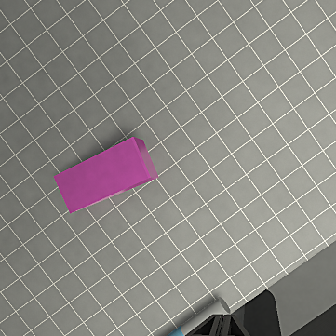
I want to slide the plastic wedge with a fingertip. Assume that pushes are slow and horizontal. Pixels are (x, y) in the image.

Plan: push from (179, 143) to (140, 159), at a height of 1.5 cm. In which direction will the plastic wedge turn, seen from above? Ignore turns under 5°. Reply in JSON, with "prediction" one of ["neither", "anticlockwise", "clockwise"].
{"prediction": "neither"}
